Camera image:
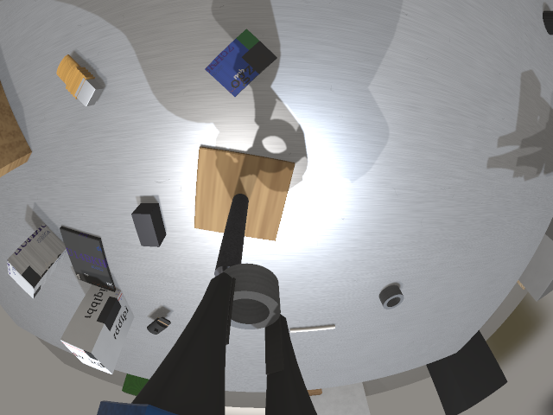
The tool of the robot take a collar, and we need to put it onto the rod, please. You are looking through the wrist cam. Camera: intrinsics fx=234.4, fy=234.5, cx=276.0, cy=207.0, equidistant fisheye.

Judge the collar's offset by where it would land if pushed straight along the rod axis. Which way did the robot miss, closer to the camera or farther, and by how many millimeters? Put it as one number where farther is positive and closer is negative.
-2 mm
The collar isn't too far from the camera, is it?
No, it isn't.
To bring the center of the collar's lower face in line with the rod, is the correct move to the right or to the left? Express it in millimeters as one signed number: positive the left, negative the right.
9
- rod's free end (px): (227,275)
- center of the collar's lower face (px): (248,284)
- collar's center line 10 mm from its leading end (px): (247,305)
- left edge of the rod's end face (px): (214,273)
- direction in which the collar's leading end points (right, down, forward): [-0.04, -0.48, 0.88]
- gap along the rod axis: 6 mm
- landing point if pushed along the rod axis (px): (249,274)
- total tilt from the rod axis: 0.0°
